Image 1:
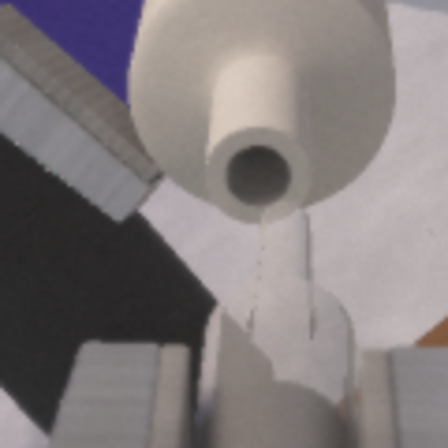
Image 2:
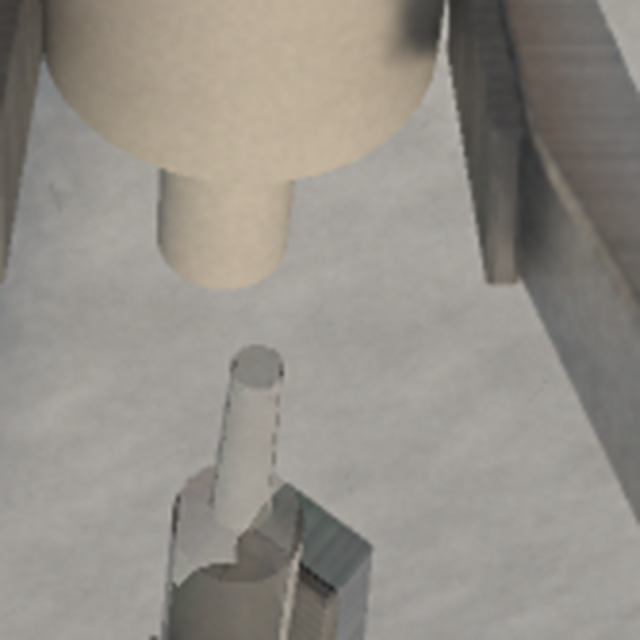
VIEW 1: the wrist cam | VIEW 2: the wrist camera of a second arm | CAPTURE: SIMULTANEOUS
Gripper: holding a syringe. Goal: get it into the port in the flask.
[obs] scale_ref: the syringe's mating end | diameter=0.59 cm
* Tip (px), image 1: [285, 223]
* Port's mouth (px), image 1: [258, 176]
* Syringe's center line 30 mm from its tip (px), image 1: [278, 378]
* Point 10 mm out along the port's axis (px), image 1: [256, 215]
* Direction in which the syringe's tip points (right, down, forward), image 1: [0.03, -0.34, 0.94]
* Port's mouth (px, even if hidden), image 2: [222, 234]
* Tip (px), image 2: [257, 366]
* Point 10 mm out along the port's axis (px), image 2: [216, 309]
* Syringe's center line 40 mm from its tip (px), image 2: [226, 613]
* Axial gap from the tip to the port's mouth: 18.6 mm
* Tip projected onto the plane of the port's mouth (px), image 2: [271, 232]
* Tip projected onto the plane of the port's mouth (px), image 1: [286, 149]
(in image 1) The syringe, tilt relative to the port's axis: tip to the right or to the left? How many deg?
Right, 1°
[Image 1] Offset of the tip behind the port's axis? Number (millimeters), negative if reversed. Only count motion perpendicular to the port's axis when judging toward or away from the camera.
-3.1
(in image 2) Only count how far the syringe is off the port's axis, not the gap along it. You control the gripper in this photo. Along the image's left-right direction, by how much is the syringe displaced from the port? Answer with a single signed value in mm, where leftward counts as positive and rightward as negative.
-4.2 mm
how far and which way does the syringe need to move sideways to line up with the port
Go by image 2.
4.2 mm left
